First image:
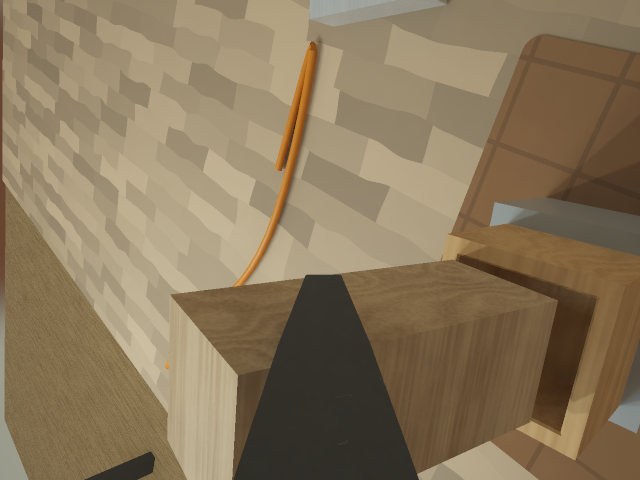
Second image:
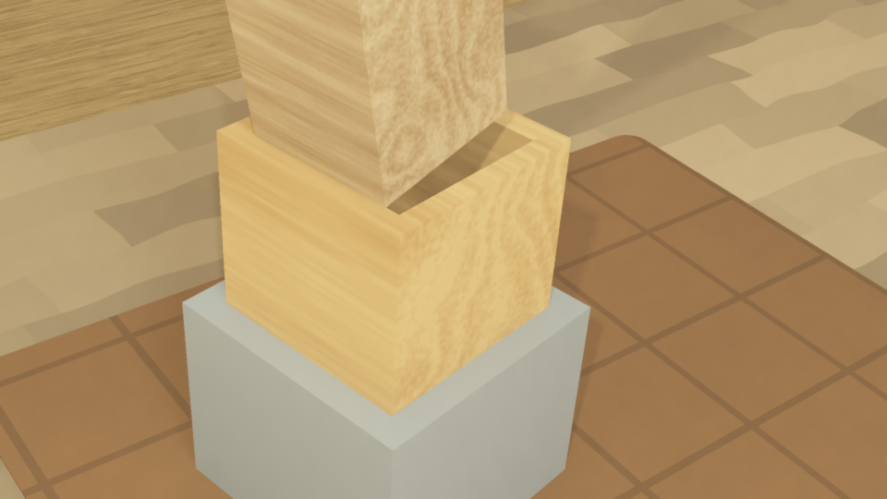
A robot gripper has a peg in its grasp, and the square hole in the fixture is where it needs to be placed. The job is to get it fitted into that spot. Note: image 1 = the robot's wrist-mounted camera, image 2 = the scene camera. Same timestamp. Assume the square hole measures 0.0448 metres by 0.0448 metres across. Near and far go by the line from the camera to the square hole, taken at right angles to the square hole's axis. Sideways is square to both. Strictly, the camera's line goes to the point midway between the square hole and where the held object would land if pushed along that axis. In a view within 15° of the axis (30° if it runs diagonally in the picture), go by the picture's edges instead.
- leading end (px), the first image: (488, 335)
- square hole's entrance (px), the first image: (506, 339)
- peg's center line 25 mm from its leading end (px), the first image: (435, 349)
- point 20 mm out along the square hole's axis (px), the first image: (477, 355)
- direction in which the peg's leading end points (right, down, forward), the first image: [0.83, -0.06, 0.56]
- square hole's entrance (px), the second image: (395, 134)
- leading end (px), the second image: (381, 122)
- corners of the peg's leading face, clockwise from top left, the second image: (255, 134), (377, 49), (506, 110), (385, 207)
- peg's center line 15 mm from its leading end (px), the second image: (373, 68)
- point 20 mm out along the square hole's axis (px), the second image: (398, 55)
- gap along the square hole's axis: 4.4 mm
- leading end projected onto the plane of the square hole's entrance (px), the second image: (380, 139)
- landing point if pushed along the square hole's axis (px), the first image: (494, 332)
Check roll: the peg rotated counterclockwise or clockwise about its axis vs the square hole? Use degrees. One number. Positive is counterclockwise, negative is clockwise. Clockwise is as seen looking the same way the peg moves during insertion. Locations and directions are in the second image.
1
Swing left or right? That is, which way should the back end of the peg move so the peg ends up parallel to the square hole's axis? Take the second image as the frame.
right
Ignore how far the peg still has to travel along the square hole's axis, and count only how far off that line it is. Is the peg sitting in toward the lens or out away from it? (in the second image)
in
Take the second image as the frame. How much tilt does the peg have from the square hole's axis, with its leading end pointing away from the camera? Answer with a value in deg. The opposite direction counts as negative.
9
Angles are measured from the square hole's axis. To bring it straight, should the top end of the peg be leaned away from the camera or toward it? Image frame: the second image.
Lean it 9 degrees away from the camera.
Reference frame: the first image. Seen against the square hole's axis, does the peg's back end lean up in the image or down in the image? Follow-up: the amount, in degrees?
8° up
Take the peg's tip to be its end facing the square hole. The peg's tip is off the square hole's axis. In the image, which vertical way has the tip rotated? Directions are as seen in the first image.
Down
